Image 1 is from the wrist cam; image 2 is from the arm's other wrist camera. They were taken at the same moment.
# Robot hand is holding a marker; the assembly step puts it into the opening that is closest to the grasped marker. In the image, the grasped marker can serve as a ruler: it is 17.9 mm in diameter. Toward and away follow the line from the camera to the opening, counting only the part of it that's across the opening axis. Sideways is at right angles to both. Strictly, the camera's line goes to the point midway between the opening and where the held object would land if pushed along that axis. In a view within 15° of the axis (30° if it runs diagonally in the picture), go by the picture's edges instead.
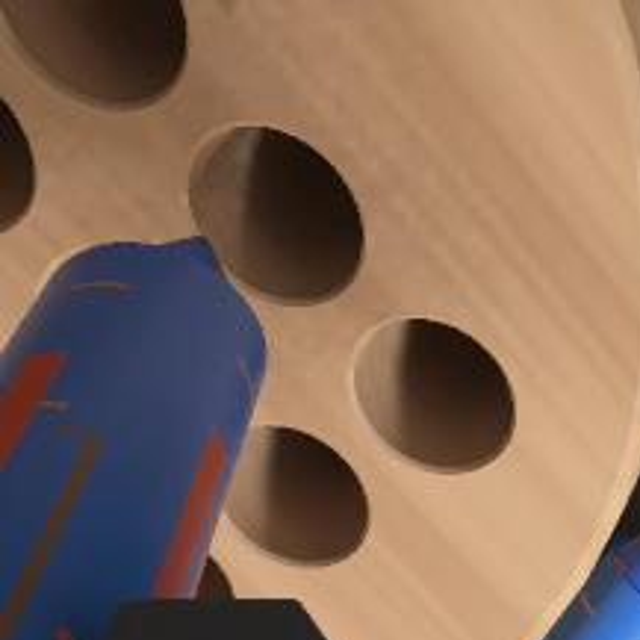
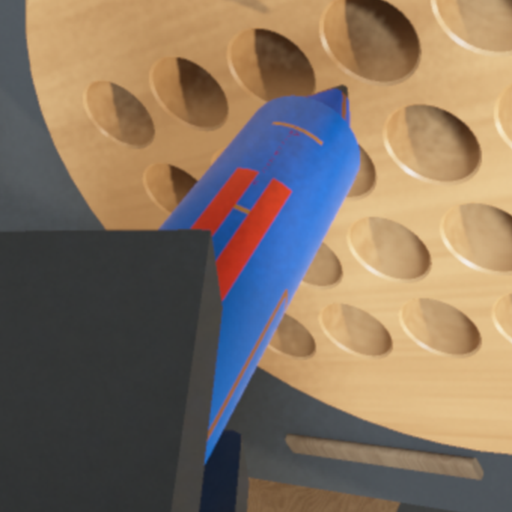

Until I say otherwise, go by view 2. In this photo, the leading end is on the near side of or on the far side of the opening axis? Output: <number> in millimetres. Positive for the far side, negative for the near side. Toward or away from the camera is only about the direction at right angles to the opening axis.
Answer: 2.4
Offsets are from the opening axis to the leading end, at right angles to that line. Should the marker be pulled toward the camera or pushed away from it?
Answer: pulled
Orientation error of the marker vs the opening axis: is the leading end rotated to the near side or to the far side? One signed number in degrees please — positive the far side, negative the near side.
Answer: 15
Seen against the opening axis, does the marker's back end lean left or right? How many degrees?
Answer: 1° right
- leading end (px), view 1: (201, 244)
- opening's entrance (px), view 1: (273, 217)
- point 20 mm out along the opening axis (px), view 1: (187, 269)
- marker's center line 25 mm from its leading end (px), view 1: (149, 355)
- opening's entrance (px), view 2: (369, 41)
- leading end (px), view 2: (343, 89)
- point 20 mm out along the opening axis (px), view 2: (321, 107)
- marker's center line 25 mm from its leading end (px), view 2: (295, 160)
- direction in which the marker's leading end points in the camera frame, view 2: [0.29, -0.42, 0.86]
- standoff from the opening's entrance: 11.3 mm
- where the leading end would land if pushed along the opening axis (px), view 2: (368, 52)
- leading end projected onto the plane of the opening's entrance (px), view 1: (249, 216)
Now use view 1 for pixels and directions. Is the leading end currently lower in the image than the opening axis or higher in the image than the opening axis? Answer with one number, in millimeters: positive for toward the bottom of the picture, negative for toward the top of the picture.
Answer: -1.2
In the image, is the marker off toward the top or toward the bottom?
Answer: Top
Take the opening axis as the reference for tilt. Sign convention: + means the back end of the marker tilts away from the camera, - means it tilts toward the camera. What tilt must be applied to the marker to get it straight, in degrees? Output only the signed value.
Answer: +9
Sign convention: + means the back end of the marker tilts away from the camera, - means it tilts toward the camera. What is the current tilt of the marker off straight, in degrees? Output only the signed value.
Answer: -9
